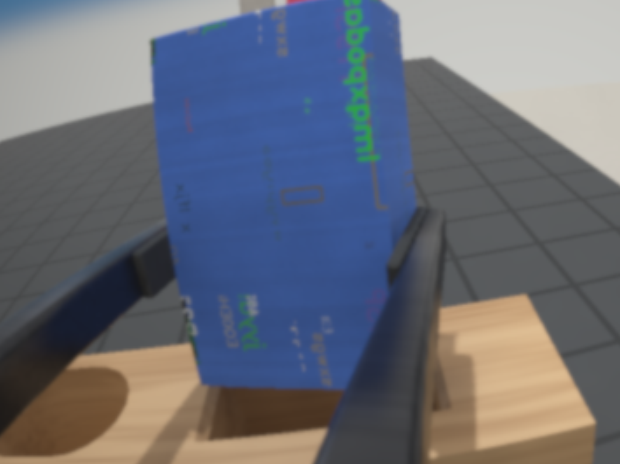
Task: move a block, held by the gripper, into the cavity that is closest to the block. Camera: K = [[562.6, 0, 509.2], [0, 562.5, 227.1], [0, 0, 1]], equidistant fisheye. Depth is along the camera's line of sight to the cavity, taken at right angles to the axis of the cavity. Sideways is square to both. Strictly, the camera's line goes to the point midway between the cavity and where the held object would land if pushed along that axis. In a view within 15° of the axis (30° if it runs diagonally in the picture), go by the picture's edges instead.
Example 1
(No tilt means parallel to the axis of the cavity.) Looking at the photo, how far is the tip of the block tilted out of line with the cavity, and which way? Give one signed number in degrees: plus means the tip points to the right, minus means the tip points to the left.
-5°

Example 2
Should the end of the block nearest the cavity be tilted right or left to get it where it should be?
right

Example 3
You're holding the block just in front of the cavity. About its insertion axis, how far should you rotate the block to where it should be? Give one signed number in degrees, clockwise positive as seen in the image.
-16°

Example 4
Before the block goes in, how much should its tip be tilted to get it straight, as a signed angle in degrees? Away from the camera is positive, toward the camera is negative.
+15°
